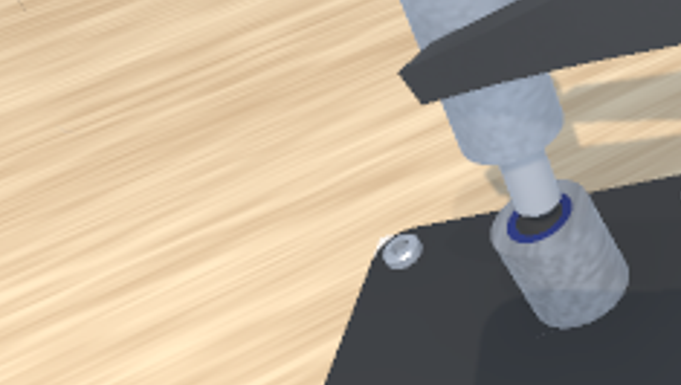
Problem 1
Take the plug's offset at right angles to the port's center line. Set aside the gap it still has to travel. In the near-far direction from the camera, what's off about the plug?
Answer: It's too far from the camera.
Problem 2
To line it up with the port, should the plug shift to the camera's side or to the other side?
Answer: the camera's side
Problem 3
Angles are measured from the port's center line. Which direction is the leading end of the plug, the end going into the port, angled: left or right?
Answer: left
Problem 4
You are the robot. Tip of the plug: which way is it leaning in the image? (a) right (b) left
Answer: b
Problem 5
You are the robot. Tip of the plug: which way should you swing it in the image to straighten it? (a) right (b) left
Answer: a
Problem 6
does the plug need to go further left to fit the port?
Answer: yes
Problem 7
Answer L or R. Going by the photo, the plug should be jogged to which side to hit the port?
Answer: L
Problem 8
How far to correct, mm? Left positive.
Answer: 1 mm
